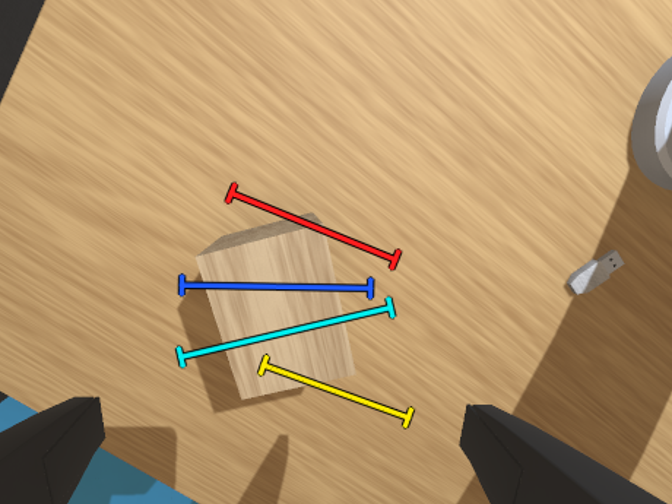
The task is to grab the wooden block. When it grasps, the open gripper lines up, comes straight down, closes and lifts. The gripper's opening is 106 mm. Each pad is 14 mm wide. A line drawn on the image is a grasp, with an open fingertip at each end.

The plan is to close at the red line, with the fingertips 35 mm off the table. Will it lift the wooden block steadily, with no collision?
No
